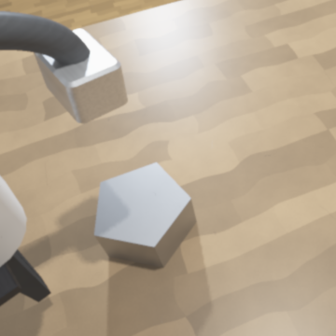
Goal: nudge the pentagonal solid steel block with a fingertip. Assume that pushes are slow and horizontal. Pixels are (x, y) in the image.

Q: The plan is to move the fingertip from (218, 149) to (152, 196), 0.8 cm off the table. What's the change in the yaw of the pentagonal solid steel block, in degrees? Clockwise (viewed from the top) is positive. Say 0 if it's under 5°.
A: -7
